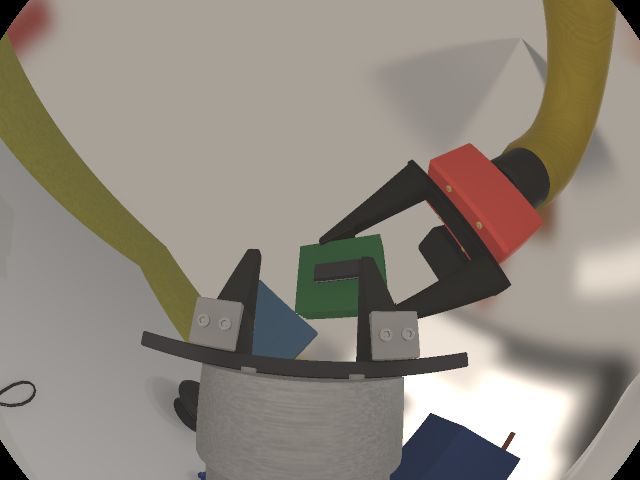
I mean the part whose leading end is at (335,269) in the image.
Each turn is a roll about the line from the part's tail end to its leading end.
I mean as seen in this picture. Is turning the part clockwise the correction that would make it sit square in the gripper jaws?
No
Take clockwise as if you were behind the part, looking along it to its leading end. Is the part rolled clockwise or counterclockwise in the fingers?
Counterclockwise
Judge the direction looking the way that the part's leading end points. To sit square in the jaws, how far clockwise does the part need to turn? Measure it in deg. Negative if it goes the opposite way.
23
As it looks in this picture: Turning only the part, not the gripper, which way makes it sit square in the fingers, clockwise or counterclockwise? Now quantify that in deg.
Counterclockwise, 23°
